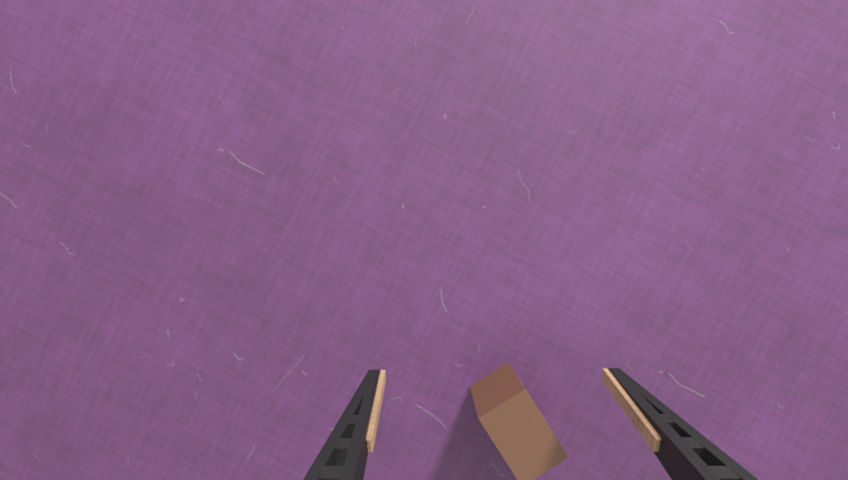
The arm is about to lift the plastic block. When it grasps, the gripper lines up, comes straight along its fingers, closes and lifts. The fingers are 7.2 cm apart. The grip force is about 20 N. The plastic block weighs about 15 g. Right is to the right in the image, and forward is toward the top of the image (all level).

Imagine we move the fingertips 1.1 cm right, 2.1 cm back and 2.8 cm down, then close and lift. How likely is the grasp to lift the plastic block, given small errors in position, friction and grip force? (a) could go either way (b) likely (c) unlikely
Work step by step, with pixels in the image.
Open fingertips: (421, 400) and (596, 399)
Their height above the table: 1.2 cm
Way in: clear.
The fingers overlap it by 1.8 cm from their tips.
Width at the pads: 2.7 cm
Once gripped, the pads press on it about 10° from head-on.
Weight: about 15 g
Center of mass: (514, 418)
The pads can hold that.
Answer: b
